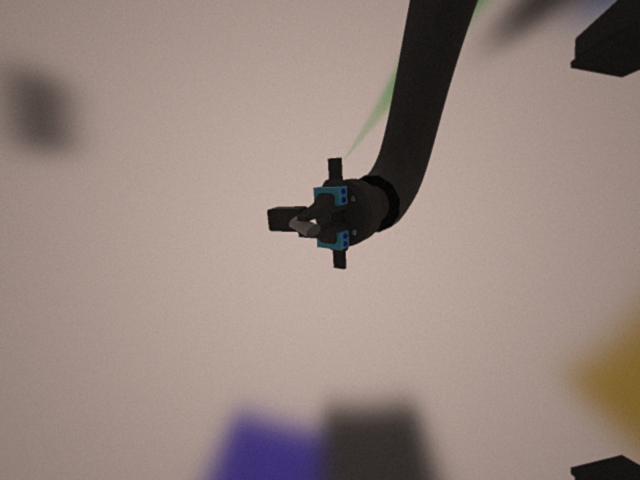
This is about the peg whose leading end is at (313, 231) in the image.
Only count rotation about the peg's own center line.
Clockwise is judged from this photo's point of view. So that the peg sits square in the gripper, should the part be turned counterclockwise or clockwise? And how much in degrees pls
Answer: clockwise, 29.8°
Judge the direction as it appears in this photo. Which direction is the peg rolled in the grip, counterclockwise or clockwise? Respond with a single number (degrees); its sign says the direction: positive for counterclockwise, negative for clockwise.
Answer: 29.8
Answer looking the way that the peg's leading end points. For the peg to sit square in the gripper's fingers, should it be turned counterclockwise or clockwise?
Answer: counterclockwise
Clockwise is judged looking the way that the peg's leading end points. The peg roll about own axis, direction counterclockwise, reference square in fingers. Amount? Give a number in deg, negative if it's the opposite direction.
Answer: -29.8
